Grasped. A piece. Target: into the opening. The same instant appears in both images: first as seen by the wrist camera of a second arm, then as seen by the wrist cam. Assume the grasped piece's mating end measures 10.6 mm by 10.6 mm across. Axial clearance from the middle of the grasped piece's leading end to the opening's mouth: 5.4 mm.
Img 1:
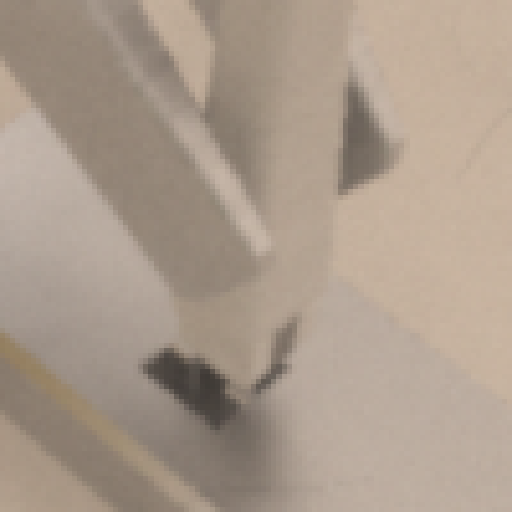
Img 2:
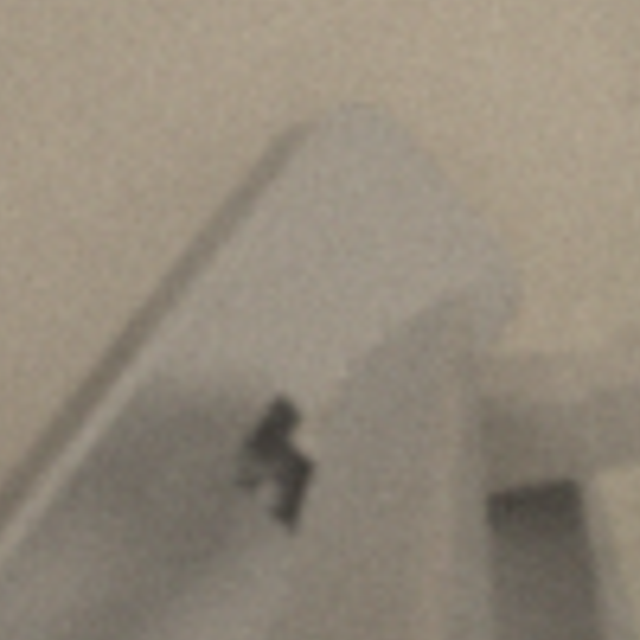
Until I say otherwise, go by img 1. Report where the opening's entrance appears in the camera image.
(213, 366)

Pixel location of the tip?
(243, 353)

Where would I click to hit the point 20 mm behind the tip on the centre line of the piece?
(260, 212)

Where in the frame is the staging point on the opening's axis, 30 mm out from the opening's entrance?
(246, 160)

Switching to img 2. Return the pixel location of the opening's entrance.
(291, 465)

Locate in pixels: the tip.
(333, 436)

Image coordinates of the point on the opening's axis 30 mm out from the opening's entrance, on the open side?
(458, 442)

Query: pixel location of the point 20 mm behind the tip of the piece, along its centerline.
(440, 426)

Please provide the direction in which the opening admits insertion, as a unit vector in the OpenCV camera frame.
[-0.64, 0.19, 0.74]

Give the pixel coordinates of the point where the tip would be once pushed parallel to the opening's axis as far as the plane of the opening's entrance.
(306, 440)

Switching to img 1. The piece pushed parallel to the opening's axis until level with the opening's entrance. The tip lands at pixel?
(237, 384)

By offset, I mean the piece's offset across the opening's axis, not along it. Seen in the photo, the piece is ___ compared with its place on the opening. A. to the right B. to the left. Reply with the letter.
A

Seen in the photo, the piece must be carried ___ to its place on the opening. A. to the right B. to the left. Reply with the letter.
B

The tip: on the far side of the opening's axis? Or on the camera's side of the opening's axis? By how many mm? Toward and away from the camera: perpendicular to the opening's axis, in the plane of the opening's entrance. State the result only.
2.0 mm to the camera's side

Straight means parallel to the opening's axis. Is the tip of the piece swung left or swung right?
It's swung right.

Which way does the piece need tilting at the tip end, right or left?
Left
